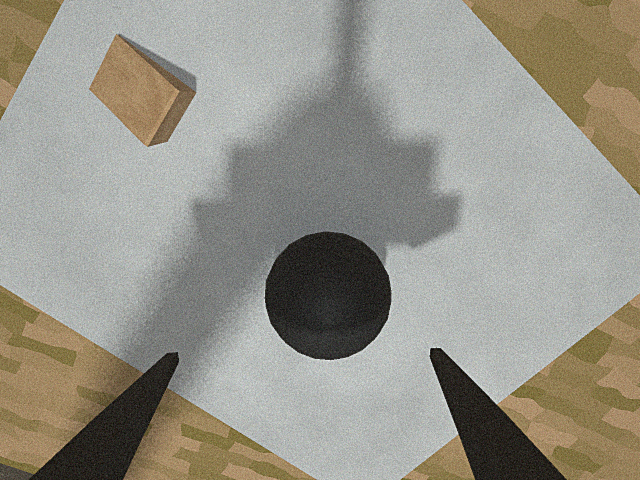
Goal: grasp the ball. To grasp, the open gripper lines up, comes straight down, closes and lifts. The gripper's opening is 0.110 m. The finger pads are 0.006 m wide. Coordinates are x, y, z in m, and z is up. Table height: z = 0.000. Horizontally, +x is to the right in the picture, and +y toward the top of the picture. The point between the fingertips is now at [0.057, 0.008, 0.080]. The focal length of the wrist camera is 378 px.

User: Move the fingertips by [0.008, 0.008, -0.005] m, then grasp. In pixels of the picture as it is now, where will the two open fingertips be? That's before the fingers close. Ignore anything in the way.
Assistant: [199, 335] and [447, 330]

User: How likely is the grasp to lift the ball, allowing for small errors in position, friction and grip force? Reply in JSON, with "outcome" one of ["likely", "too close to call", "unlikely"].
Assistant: {"outcome": "unlikely"}
